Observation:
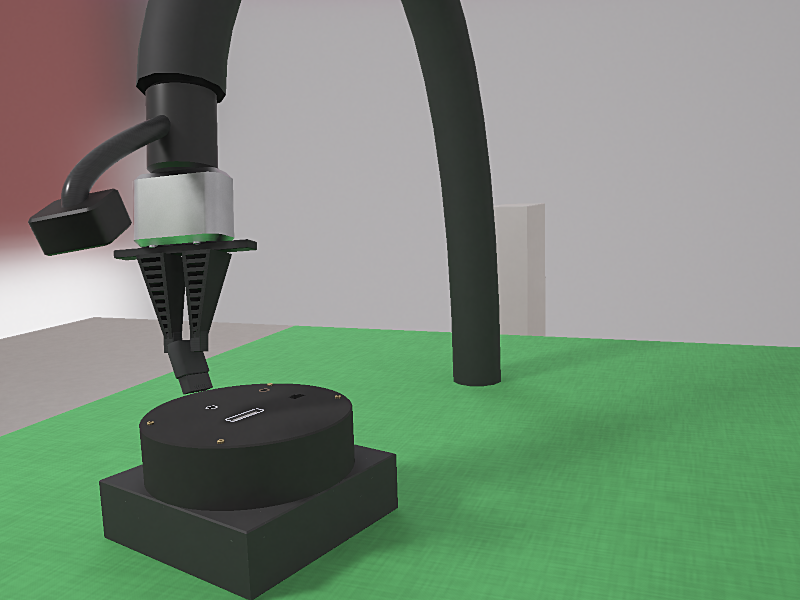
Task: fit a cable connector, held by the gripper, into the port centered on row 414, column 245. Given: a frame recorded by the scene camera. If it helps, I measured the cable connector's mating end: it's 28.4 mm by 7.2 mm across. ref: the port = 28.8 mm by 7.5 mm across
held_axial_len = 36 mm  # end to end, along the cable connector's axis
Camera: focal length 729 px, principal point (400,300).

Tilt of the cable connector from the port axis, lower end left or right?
right
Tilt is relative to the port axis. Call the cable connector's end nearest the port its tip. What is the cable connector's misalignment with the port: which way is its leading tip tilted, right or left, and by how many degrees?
Right, 14 degrees
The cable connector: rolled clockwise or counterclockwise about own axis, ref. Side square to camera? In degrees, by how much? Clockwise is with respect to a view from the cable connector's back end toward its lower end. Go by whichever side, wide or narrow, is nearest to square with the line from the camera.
clockwise, 32°
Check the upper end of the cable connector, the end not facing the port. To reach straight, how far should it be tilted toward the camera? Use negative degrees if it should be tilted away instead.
20°
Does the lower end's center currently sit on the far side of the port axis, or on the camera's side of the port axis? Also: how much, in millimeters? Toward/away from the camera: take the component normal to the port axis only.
Hard to tell from this view: probably between 16.0 mm to the camera's side and 5.0 mm to the camera's side. A closer look or another angle would help.
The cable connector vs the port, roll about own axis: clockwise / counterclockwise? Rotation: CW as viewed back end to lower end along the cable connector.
counterclockwise
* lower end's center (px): (198,391)
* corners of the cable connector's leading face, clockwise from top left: (182,395), (191,391), (213,387), (205,390)
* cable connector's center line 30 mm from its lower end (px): (185,349)
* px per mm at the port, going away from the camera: 0.4
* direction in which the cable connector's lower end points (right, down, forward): [0.34, 0.93, -0.12]
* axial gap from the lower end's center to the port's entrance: 22.4 mm
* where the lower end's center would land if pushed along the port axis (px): (200,422)
